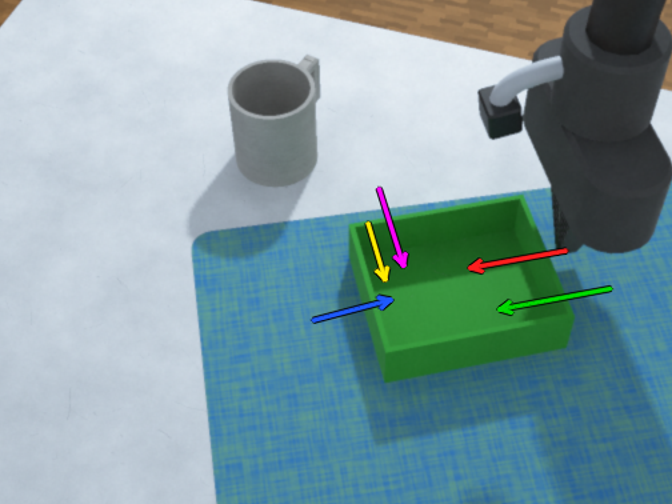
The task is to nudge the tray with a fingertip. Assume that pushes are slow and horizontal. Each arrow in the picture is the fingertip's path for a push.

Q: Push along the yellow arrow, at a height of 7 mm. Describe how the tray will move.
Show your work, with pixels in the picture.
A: The push goes from (368, 223) to (385, 279).
In the picture, it goes mostly down.
The center of mass is at (455, 290). Projected to the push's height, it's at (455, 295).
The push's line passes left of the center of mass.
Pushing down, left of the center of mass, turns it counterclockwise.
Answer: It slides, and turns counterclockwise by about 20° (seen from above).
